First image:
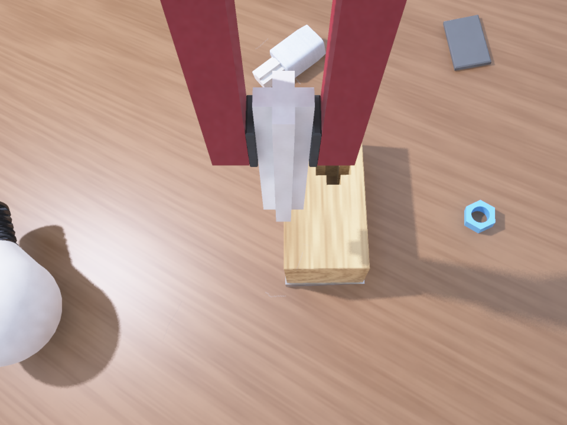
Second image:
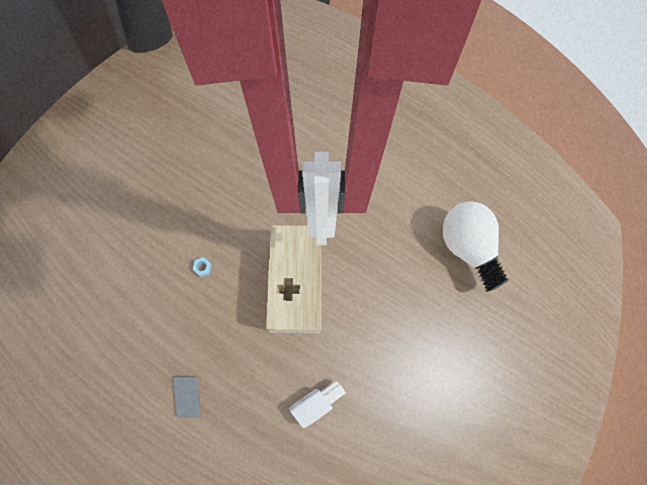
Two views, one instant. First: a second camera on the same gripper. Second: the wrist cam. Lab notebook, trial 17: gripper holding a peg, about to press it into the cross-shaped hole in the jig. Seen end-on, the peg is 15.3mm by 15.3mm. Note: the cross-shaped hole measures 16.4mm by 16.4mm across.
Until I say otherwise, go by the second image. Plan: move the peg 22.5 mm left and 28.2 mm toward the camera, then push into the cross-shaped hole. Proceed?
No. Tilt the peg's back end 3° right, pivoting on its tip. Then make that move, and guide it straight in.
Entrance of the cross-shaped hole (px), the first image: [333, 168]
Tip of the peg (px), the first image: [283, 202]
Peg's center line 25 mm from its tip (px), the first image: [283, 176]
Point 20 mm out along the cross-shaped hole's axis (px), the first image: [335, 148]
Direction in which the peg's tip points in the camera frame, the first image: [0.00, 0.34, 0.94]
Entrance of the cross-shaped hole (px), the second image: [288, 289]
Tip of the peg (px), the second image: [321, 233]
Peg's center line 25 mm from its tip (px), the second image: [321, 216]
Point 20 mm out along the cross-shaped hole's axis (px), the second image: [286, 282]
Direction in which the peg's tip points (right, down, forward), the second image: [0.00, 0.34, 0.94]
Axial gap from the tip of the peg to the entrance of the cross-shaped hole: 32.3 mm
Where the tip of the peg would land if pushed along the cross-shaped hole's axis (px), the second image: [319, 249]
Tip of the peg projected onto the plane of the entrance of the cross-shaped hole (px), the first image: [287, 228]

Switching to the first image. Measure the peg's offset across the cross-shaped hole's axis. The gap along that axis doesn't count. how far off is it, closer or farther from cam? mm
closer, 29.4 mm

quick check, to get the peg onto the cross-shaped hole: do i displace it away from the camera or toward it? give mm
away from the camera, 29.4 mm
